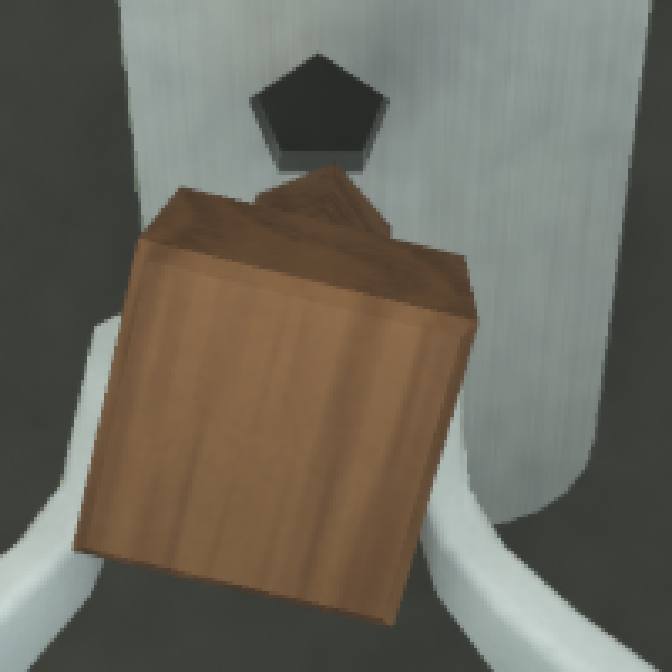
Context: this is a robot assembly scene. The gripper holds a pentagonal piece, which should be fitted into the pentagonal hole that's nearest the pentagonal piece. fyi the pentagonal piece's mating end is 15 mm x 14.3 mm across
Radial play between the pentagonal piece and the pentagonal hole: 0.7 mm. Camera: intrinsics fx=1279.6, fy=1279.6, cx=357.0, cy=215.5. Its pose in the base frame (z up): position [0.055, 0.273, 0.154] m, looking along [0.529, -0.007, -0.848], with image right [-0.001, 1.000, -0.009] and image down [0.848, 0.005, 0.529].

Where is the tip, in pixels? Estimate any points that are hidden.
[319, 229]

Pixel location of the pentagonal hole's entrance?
[319, 120]

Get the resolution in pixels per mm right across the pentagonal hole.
8.5

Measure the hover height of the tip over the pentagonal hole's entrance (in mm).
16.3

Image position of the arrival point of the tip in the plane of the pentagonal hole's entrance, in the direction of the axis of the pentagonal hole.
[324, 157]

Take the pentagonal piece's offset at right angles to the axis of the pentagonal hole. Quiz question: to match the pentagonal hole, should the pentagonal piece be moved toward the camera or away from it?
Toward it

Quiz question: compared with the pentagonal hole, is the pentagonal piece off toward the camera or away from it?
Away from it

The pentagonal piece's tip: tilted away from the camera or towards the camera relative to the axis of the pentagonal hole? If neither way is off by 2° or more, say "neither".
away

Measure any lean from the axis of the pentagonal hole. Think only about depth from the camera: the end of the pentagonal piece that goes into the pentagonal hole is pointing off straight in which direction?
Away from the camera

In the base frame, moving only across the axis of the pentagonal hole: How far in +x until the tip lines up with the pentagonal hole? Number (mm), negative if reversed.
-5.0

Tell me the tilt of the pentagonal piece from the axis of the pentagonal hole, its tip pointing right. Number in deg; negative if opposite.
2

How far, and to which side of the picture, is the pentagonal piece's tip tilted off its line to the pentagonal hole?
2° to the right

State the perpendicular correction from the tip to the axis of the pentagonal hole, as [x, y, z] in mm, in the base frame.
[-5.0, -0.5, 0.0]

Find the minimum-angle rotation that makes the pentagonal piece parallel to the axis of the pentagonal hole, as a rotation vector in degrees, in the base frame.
[-1, 19, 0]

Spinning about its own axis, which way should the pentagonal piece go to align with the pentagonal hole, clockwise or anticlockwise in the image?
It should go anticlockwise.

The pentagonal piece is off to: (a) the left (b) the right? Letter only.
b

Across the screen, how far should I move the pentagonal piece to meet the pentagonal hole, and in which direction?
0.9 mm to the left

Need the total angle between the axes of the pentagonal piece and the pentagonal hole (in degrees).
19
